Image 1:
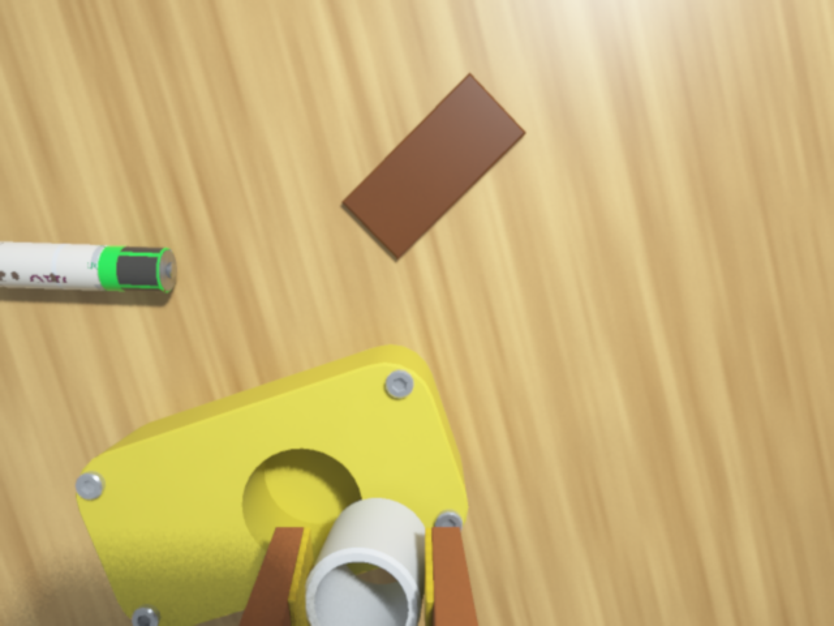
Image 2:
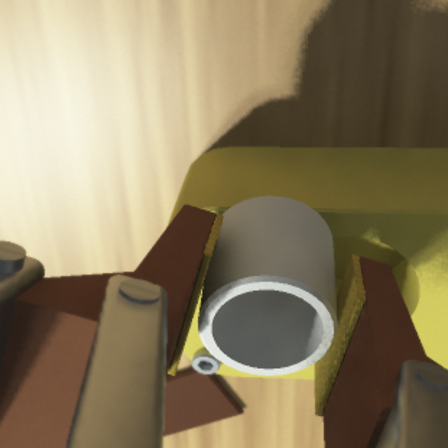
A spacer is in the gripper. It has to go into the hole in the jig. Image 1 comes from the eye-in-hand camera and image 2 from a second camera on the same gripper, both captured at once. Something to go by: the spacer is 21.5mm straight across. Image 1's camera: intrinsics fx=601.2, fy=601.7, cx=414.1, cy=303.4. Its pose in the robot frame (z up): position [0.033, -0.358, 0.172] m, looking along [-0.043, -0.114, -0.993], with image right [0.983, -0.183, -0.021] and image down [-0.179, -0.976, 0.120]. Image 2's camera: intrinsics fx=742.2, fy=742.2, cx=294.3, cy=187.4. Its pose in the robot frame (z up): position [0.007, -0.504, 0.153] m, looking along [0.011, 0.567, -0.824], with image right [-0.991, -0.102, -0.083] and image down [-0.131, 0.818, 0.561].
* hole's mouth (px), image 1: (302, 506)
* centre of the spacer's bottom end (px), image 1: (379, 546)
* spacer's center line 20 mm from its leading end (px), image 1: (361, 605)
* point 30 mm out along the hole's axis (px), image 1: (264, 589)
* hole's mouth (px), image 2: (348, 291)
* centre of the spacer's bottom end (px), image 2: (271, 245)
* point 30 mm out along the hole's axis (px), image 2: (344, 425)
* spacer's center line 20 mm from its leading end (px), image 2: (267, 329)
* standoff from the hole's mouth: 2 mm
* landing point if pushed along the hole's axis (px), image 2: (273, 237)
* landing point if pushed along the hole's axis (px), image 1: (380, 540)
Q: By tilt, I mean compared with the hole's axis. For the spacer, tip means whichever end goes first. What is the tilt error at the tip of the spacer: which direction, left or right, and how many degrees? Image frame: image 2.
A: Left, 5°
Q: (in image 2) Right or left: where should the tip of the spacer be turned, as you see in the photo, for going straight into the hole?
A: right
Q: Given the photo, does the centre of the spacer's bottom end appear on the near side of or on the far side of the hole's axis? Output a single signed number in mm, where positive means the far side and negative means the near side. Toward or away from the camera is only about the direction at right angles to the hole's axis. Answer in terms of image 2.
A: -11
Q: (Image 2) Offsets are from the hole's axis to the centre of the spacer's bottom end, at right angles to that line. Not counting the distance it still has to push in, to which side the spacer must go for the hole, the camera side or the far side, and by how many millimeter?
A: To the far side, 11 mm.
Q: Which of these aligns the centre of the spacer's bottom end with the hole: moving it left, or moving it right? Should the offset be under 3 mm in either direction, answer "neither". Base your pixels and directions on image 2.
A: right
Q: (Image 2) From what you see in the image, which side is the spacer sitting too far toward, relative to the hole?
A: The left
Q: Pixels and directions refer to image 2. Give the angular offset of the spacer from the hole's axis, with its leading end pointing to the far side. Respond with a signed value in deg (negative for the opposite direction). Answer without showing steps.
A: -1
